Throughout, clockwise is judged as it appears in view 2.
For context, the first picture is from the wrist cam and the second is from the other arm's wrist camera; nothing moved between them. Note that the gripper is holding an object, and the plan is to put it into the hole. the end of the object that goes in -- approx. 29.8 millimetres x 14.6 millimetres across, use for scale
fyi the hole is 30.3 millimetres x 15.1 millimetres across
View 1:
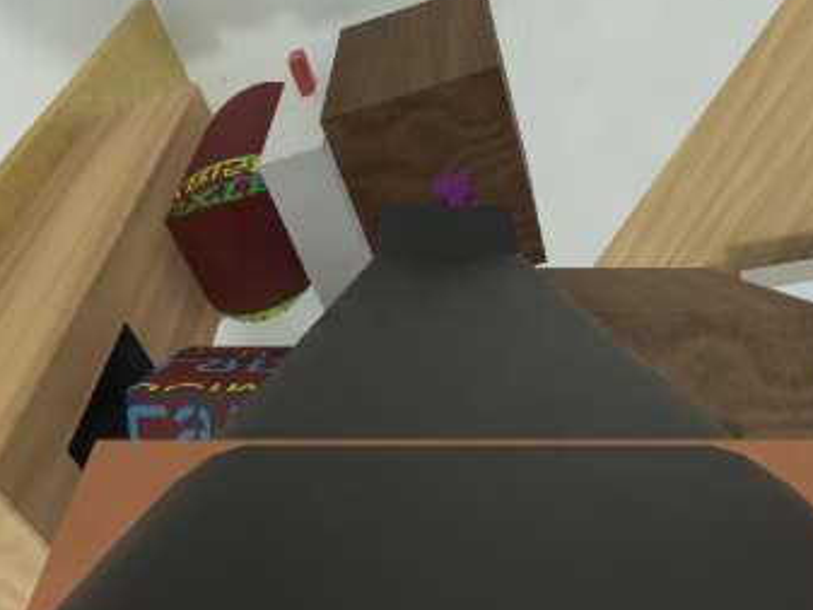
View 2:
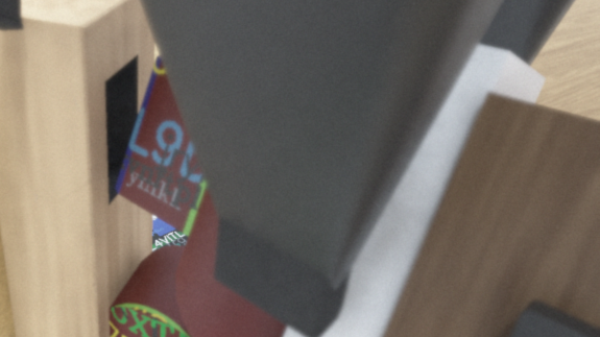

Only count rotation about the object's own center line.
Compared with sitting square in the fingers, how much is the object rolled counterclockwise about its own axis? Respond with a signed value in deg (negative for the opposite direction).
-25
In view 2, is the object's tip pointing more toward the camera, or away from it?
Away
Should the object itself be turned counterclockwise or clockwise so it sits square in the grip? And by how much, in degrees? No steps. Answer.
Counterclockwise, 25 degrees
